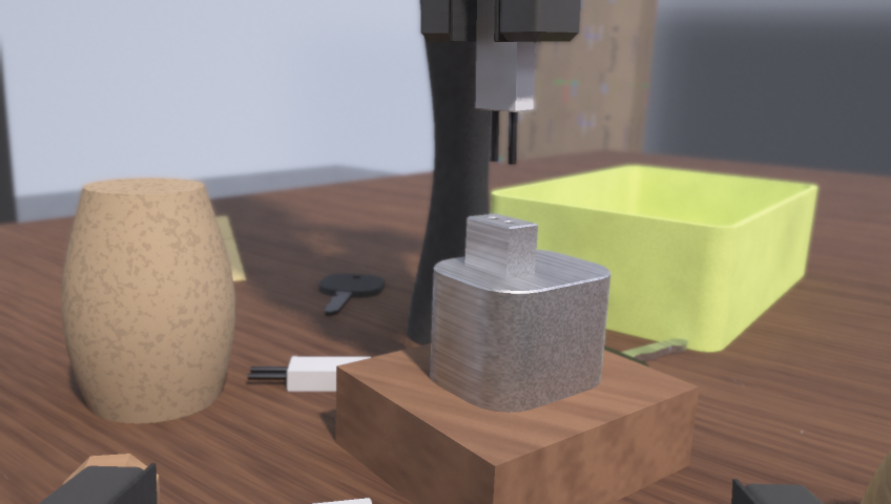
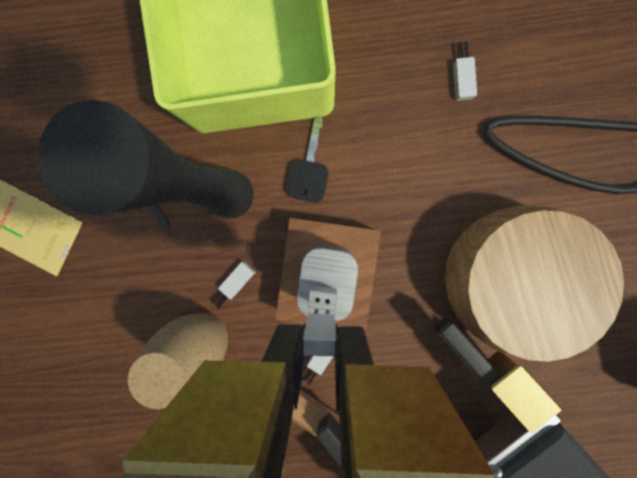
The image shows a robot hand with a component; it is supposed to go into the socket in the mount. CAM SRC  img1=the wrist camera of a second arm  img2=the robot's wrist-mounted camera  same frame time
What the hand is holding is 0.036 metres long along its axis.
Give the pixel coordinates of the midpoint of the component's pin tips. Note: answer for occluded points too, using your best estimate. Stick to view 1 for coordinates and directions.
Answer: [503, 163]
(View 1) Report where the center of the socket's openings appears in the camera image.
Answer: [502, 219]
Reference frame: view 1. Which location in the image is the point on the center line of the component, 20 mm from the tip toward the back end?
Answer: [505, 69]
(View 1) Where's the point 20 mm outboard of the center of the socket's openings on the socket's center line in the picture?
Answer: [507, 130]
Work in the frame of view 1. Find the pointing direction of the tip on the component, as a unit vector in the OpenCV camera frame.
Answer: [0.00, 0.96, 0.27]
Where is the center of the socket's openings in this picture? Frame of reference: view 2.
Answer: [322, 300]
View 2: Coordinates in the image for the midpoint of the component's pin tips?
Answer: [322, 310]
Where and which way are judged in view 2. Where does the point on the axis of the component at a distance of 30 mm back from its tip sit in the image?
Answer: [319, 340]
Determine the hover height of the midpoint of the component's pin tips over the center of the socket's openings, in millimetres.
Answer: 12.9 mm
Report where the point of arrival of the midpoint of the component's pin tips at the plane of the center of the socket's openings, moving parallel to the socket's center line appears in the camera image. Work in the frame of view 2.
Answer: [322, 303]
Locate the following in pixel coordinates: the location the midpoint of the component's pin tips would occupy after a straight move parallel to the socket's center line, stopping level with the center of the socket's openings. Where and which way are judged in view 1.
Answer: [499, 220]
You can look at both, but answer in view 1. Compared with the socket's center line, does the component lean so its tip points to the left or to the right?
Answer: right
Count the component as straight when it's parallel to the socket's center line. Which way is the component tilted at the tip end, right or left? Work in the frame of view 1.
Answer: Right
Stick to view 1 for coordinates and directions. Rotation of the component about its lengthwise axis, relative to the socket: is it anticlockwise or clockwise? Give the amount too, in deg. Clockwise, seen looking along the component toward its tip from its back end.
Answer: anticlockwise, 7 degrees
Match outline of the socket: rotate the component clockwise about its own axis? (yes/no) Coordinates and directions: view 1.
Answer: yes
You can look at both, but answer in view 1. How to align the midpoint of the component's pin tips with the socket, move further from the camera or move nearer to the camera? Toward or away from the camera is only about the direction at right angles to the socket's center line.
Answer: further
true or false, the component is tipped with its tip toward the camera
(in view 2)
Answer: true
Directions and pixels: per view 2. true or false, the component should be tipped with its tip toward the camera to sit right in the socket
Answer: false
